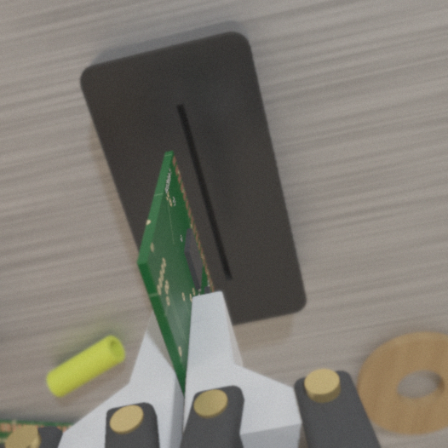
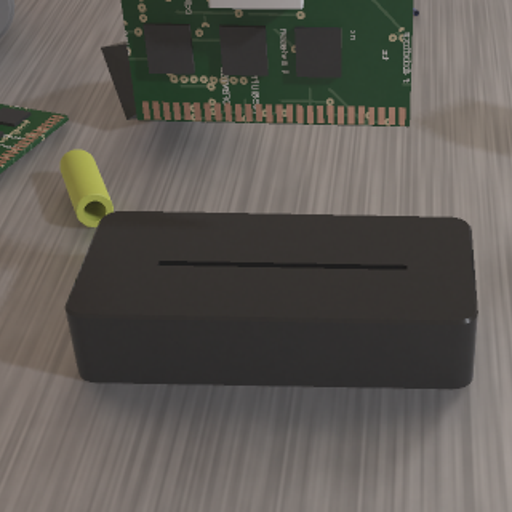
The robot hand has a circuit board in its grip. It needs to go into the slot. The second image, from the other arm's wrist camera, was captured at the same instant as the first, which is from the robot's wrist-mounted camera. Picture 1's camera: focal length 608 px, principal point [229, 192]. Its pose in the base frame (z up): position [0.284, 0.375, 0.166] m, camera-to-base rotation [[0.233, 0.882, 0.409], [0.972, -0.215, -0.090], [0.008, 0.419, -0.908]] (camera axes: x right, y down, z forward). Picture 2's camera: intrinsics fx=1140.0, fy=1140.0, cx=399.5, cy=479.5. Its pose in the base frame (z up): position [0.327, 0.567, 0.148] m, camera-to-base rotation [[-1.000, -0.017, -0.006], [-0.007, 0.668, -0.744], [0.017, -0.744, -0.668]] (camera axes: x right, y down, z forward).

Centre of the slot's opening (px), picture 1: [206, 198]
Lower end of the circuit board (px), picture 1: [202, 260]
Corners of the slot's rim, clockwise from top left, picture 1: [176, 107], [183, 105], [232, 278], [225, 279]
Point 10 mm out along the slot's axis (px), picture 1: [205, 214]
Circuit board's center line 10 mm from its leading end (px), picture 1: [200, 285]
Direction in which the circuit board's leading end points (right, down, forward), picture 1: [0.00, -0.42, 0.91]
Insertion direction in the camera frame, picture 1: [-0.01, -0.42, 0.91]
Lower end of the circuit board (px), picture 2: [274, 122]
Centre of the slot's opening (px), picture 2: [282, 265]
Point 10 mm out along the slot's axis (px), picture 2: [280, 223]
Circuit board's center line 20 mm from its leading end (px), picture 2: [268, 19]
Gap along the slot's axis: 32.4 mm
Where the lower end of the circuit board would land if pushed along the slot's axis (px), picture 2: [282, 265]
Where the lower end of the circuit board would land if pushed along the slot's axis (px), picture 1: [206, 198]
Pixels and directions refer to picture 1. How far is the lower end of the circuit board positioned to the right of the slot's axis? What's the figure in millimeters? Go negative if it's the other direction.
0.0
